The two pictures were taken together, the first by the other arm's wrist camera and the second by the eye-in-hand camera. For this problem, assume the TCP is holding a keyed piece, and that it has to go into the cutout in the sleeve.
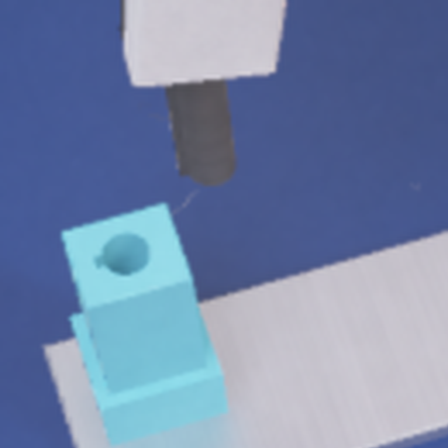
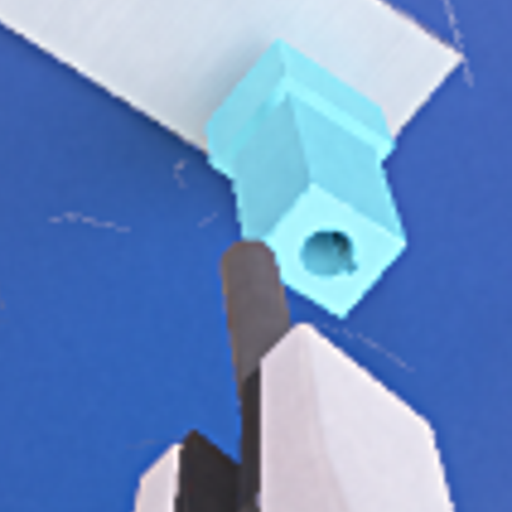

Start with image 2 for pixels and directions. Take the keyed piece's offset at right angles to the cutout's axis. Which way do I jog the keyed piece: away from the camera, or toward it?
away
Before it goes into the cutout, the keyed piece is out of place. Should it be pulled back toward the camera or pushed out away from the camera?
Pushed out
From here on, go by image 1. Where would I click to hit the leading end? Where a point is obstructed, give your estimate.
(211, 165)
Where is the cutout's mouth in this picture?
(126, 254)
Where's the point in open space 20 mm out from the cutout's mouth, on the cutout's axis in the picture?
(108, 174)
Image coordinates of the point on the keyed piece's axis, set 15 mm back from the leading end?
(202, 99)
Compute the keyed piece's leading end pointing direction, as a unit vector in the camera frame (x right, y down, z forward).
[-0.02, 0.35, 0.93]
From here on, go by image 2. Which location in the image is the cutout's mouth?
(327, 253)
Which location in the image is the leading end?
(249, 264)
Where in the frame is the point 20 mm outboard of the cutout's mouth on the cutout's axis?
(349, 343)
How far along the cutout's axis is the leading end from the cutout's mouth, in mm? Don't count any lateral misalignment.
15.2 mm
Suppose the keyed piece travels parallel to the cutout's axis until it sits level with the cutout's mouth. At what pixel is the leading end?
(238, 199)
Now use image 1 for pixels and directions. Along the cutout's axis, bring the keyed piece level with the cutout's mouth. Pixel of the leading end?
(220, 225)
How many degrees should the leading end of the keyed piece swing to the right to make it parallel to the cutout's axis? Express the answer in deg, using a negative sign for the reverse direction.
0
